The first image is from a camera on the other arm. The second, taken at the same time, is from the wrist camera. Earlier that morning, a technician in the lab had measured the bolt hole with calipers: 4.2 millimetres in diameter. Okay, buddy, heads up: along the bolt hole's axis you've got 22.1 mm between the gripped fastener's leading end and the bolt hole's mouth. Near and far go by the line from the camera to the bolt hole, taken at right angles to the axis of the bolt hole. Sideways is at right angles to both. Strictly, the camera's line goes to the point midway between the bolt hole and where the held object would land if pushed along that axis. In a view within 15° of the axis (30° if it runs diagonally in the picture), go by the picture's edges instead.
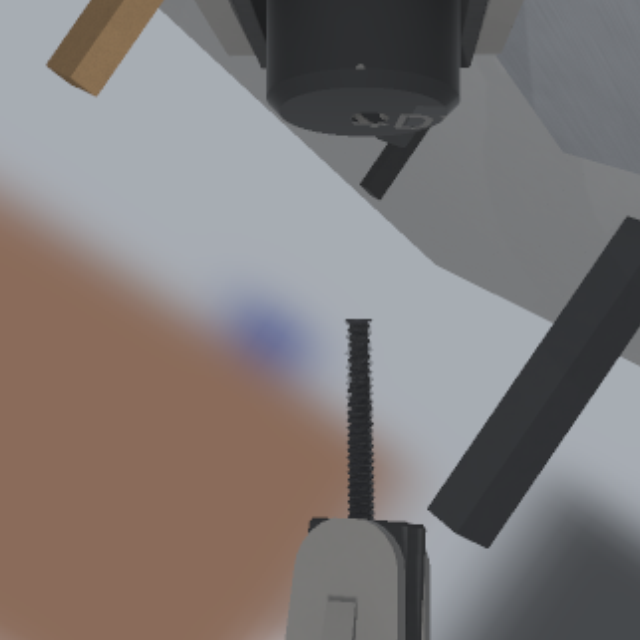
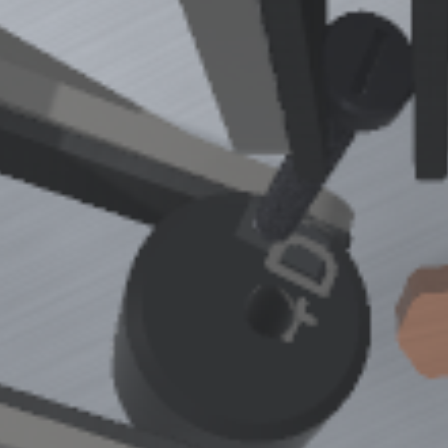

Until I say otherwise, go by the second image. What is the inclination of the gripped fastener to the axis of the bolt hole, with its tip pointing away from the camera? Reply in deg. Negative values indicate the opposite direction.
-1.1

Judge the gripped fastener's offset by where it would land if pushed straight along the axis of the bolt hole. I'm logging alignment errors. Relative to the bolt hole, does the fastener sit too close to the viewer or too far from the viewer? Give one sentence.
It sits too close to the viewer.

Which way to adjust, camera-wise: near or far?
Far.

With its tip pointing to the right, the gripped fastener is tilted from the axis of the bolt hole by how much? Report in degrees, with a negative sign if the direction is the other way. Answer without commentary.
-1.9
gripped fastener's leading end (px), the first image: [358, 318]
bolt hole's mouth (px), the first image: [369, 118]
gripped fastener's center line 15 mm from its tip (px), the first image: [360, 458]
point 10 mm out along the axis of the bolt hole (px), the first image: [369, 209]
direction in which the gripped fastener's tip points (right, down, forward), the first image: [-0.01, -1.00, -0.05]
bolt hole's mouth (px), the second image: [270, 311]
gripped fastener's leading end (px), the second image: [273, 223]
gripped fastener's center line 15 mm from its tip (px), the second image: [322, 141]
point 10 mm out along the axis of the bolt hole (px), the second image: [290, 275]
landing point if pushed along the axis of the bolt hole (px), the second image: [231, 311]
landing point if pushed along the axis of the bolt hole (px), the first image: [358, 110]
